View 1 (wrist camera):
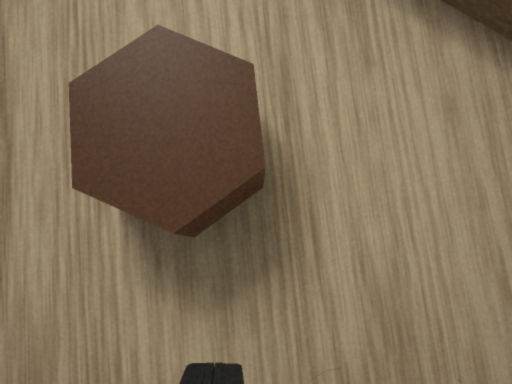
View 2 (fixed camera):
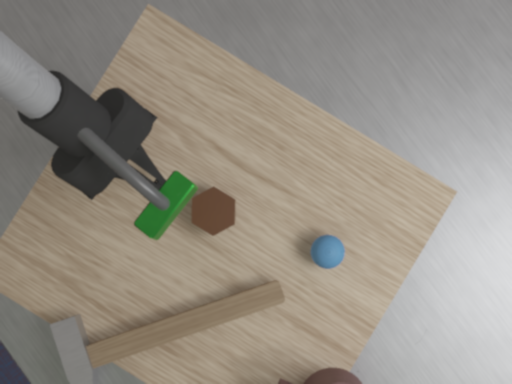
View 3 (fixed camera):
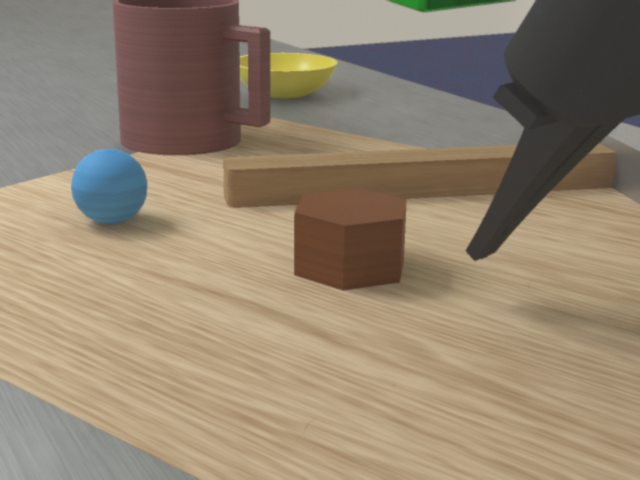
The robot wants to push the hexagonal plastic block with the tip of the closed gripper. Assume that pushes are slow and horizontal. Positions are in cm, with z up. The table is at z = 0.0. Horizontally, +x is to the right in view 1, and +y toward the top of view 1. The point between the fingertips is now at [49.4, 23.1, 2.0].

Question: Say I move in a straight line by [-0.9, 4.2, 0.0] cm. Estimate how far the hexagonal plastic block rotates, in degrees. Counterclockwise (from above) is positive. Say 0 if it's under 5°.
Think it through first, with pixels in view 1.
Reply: The push goes from [215, 370] to [185, 203].
In view 1, it goes mostly up.
The center of mass is at [177, 141]. Projected to the push's height, it's at [173, 135].
The push's line passes through the center of mass.
Pushing up, through the center of mass, slides it with almost no turn.
Answer: 0
